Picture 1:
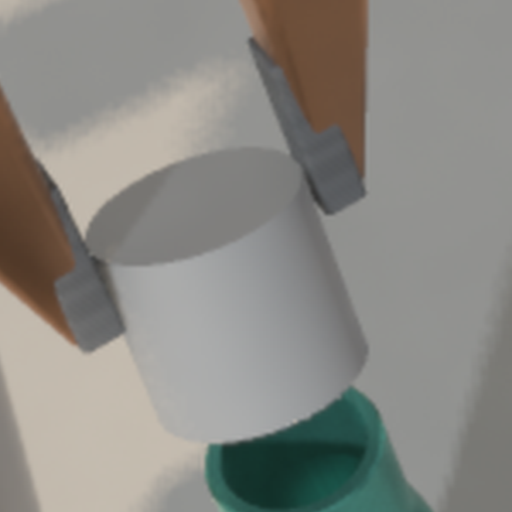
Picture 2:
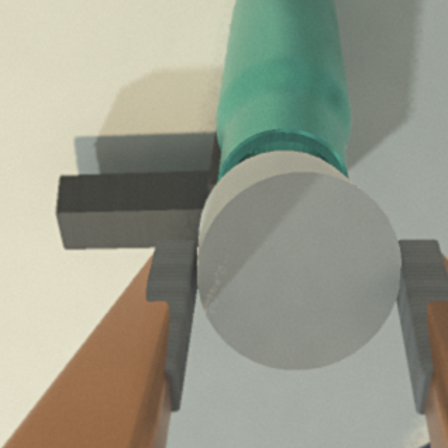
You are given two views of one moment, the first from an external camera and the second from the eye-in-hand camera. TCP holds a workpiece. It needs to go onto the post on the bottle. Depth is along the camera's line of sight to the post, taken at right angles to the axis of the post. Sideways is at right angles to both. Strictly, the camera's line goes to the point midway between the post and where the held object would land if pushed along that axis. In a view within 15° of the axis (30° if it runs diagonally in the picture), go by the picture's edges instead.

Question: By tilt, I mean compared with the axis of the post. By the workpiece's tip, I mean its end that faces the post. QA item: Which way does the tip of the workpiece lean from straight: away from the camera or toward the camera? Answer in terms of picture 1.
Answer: The tip leans 21° toward the camera.

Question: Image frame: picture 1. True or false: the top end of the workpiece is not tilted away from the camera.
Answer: False

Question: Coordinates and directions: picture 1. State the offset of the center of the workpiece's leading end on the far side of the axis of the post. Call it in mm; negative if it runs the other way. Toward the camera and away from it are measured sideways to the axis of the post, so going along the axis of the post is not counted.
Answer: 0.1
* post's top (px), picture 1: (293, 448)
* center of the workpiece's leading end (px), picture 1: (263, 380)
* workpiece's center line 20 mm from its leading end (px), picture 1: (220, 272)
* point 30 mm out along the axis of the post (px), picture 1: (243, 333)
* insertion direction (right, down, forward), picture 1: [0.07, 0.63, 0.77]
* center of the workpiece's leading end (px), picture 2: (282, 234)
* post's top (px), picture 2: (282, 191)
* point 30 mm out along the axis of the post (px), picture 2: (282, 270)
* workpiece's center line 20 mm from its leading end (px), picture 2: (292, 258)
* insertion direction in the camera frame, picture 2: [0.06, -0.65, 0.76]
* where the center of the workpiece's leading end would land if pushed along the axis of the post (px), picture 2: (282, 190)
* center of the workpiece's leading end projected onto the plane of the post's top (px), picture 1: (292, 448)
